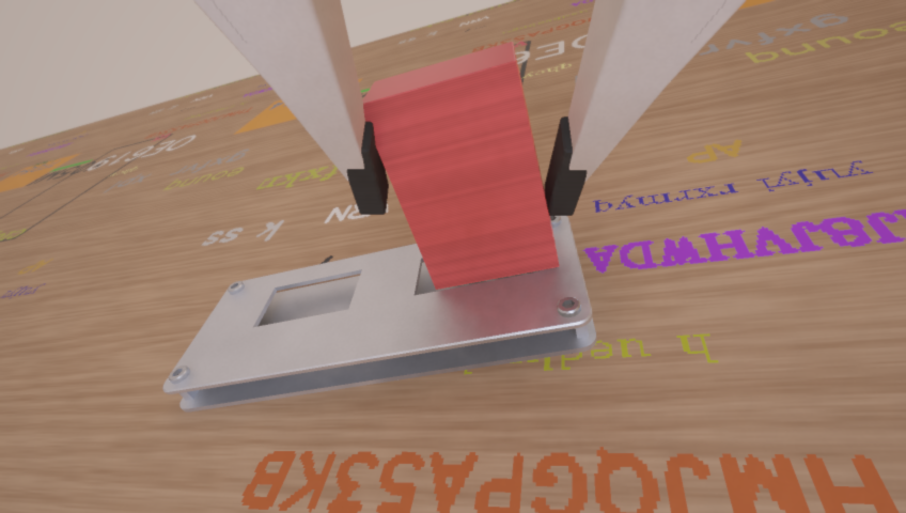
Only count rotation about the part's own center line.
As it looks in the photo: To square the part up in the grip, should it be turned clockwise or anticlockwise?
Anticlockwise
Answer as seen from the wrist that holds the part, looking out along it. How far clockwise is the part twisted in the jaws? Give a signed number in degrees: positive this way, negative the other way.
3
